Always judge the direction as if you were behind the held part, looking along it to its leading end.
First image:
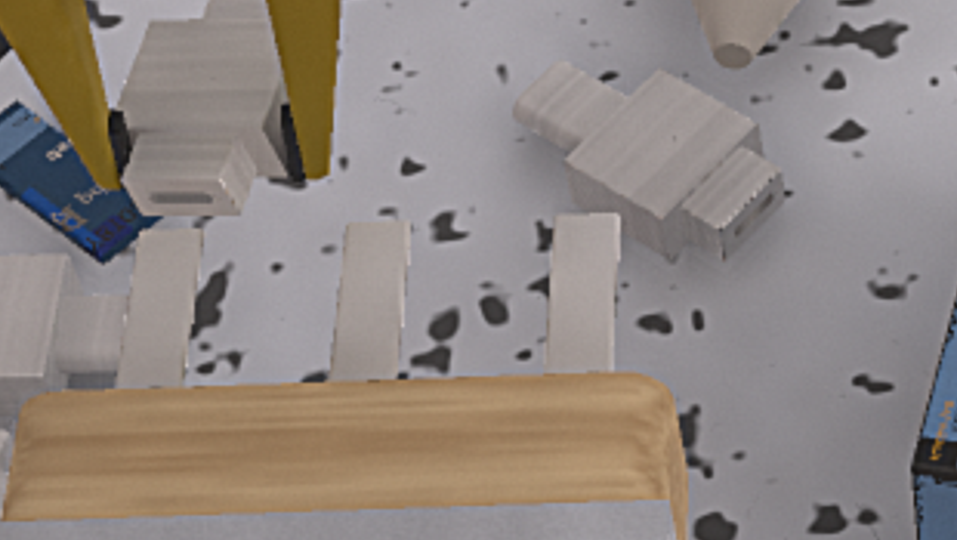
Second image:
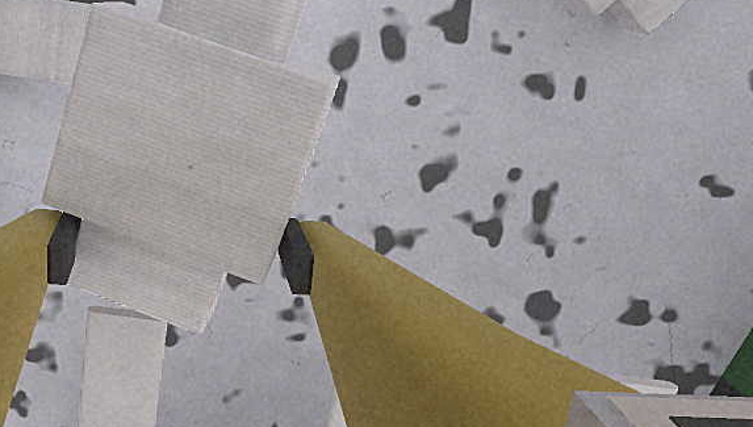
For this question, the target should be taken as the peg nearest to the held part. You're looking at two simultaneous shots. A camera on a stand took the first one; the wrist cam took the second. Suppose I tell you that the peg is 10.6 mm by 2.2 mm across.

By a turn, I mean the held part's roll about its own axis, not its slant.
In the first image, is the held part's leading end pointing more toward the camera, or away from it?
toward
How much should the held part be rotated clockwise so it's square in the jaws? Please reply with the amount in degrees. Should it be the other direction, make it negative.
-13
